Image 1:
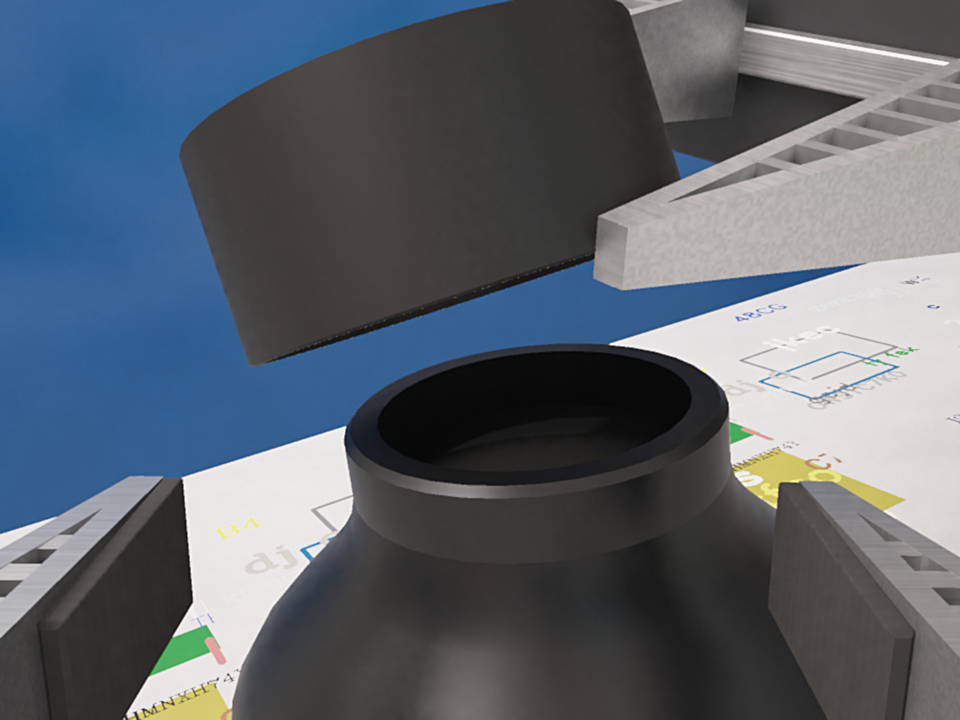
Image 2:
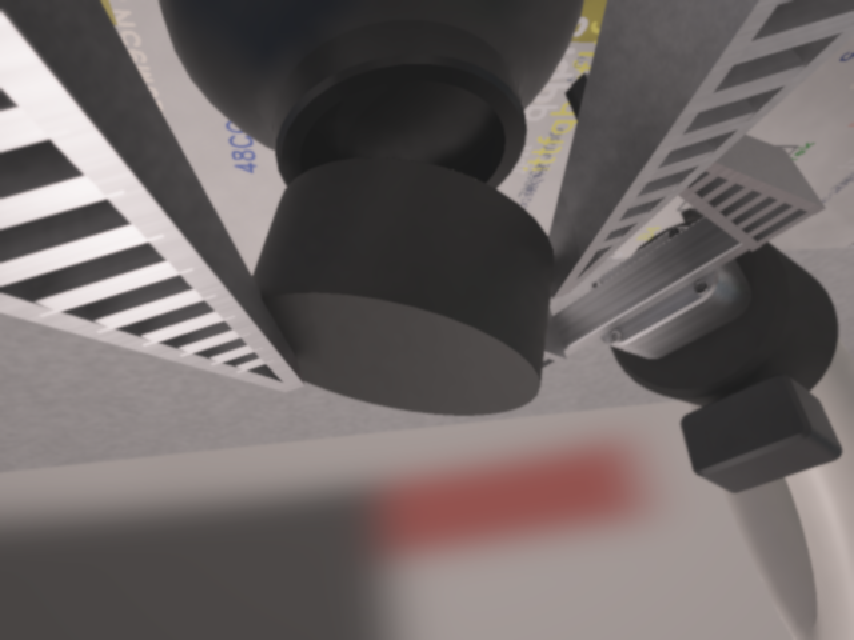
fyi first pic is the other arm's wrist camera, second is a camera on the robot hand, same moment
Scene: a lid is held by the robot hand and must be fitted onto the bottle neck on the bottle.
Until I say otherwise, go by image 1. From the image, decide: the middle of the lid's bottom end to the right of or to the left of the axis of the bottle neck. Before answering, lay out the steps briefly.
Leading end at (471, 296), bottle neck at (532, 402)
Gap along the axis ≈ 17.9 mm
Pushed straight on, it lands at (486, 420)
Its miss has a component of 47.2 px to the left
Scale that way ≈ 7.06 px/mm
Offset = 47.2 / 7.06 = 6.7 mm
Answer: Left
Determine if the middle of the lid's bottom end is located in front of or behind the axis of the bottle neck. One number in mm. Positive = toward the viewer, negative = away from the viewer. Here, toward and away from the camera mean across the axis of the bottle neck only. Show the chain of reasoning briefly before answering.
Image 1: leading end at (471, 296), bottle neck at (532, 402)
Image 2: leading end at (414, 251), bottle neck at (404, 161)
Let g be the gap along the axis, d the offset away from image 1's camera, and s the offset to the right in image 1
s ≈ -6.7 mm
In image 1 it looks 14.8 mm out along the axis: 0.93 g + 0.37 d + 0.01 s = 14.8
In image 2 it looks 19.1 mm out along the axis: 0.78 g - 0.43 d - 0.46 s = 19.1
Solving: g = 17.9 mm, d = -4.8 mm
Answer: 4.8
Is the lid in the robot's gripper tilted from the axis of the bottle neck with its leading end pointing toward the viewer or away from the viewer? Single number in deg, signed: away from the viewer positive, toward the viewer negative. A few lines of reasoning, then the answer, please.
If it were straight, the lid would be seen about 75° from end-on
It's seen about 91° from end-on
Its tail end leans 91 - 75 = 16° away from the viewer, so its leading end points toward the viewer
Answer: -16
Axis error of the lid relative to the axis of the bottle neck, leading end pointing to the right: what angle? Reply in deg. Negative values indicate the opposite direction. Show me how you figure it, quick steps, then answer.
Leading end at (471, 296)
20 mm back along its center line: (425, 152)
If it were straight, that would be at (453, 145)
The difference has a component of 30.7 px to the left
At about 7.71 px/mm, that's 30.7 / 7.71 = 4.0 mm
Its tail end leans asin(4.0 / 20) = 12° that way, so its leading end points to the right
Answer: 12
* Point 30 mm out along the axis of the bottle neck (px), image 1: (511, 195)
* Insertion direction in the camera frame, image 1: [0.11, 0.94, 0.32]
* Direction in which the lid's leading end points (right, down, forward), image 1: [0.31, 0.95, 0.05]
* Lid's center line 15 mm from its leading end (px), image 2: (400, 311)
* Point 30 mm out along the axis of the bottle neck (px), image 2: (424, 281)
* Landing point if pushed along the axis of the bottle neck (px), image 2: (403, 185)
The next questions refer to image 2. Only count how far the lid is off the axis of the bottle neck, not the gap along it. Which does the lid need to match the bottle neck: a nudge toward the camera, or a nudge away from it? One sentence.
It needs a nudge toward the camera.
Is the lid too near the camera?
No
